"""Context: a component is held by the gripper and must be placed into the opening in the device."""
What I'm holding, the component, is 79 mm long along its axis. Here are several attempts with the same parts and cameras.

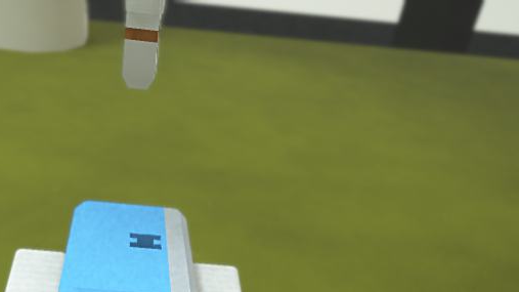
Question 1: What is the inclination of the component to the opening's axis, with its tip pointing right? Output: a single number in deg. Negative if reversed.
1

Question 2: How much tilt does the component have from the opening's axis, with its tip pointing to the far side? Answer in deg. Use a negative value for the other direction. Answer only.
-2

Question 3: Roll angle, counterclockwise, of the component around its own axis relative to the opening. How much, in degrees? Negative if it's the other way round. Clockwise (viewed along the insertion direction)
-6

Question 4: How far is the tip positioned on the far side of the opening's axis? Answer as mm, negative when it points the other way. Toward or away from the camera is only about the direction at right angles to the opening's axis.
-0.2

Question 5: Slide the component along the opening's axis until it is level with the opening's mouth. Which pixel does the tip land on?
x=124, y=239

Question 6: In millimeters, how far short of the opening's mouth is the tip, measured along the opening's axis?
23.7 mm

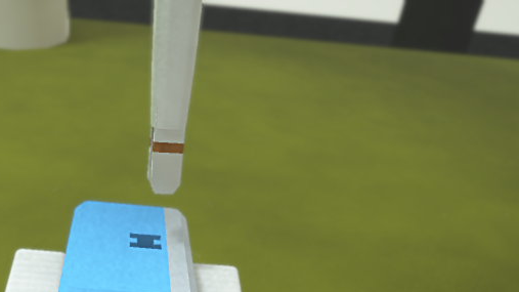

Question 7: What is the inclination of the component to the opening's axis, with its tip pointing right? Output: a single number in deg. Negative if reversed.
2

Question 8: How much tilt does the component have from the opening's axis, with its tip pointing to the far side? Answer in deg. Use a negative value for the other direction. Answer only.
-8

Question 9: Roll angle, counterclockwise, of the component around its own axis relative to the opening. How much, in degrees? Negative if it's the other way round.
6

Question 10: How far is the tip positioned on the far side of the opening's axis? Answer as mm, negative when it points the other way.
0.2

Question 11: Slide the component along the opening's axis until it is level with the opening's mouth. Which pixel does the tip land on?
x=156, y=241

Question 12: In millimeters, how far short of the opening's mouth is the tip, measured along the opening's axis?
8.5 mm

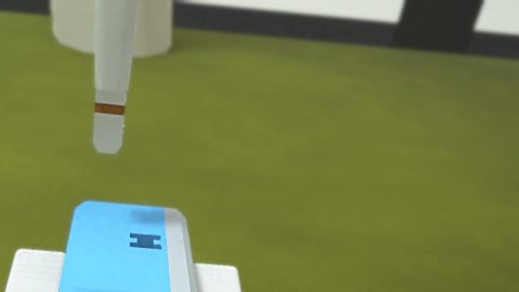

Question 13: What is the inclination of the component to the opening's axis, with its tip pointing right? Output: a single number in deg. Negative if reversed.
0

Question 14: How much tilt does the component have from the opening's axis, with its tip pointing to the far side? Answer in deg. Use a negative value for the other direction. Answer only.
0

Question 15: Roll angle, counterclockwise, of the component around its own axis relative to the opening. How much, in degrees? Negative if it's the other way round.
-2

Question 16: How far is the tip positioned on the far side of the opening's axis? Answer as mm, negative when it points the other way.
5.8

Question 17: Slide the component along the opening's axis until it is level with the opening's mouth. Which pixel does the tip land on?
x=102, y=221

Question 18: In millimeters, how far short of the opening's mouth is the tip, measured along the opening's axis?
12.1 mm

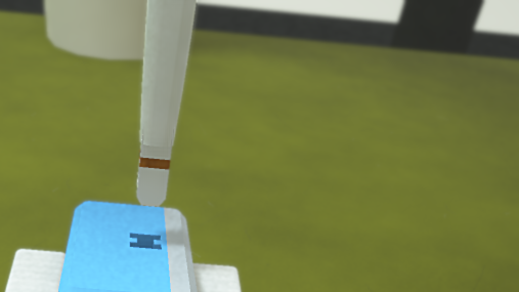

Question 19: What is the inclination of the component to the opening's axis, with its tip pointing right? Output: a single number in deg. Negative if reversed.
0

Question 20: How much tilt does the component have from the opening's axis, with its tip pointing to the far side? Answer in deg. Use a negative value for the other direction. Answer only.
0

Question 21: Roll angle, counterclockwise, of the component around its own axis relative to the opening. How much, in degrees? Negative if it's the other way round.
0

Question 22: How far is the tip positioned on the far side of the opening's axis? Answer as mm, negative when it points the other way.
0.0

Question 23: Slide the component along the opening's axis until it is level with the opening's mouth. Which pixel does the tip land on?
x=145, y=240

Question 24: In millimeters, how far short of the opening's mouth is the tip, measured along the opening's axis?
6.6 mm

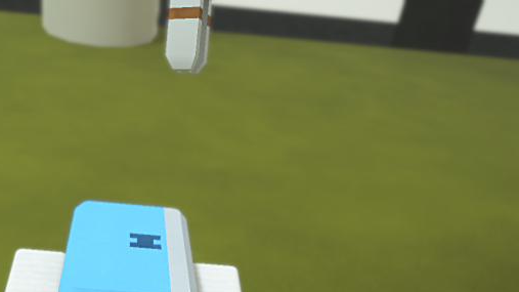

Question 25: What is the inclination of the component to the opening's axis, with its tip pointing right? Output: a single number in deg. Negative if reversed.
2

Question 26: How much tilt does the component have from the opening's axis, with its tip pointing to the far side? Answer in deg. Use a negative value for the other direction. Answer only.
-24

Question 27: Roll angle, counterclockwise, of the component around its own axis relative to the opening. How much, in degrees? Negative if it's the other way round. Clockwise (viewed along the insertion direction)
-28

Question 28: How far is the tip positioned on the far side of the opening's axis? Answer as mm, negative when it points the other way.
-0.1

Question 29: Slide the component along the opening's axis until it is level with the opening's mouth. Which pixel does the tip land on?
x=163, y=243

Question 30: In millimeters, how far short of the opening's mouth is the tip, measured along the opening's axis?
26.4 mm

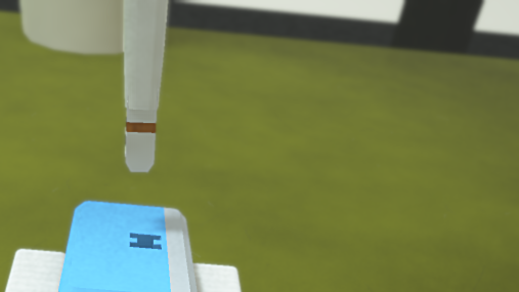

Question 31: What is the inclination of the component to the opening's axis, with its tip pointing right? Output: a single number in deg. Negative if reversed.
3

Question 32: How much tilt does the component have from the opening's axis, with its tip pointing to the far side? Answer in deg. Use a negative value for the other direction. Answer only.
-3

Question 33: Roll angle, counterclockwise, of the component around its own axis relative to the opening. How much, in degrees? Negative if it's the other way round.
2

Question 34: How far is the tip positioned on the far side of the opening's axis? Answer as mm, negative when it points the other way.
4.0

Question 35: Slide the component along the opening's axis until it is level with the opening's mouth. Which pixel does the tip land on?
x=133, y=228

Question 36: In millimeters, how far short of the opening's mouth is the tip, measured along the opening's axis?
10.2 mm

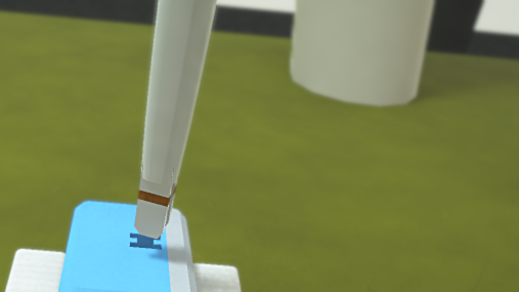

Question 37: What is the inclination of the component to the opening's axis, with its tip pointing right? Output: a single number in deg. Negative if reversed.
-2

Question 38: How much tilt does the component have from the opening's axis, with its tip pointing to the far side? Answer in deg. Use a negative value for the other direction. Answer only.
8

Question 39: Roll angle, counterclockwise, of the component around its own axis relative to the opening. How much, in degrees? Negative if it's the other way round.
-17

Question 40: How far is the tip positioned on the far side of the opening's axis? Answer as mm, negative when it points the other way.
-4.4

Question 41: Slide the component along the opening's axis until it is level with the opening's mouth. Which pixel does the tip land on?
x=148, y=254

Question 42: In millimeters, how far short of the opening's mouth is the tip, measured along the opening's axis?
3.7 mm

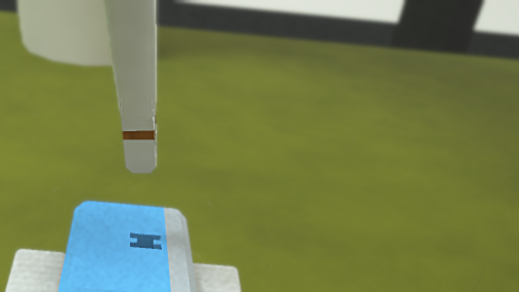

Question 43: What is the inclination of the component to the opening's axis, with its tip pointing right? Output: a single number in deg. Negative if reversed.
8

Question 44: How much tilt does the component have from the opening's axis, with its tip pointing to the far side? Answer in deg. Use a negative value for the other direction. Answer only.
17

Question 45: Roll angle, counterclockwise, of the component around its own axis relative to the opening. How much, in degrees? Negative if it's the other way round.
-4

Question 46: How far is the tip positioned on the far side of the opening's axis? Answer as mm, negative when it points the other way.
-0.1

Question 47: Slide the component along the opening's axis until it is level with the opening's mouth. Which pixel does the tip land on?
x=135, y=239

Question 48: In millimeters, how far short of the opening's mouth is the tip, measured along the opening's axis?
12.0 mm
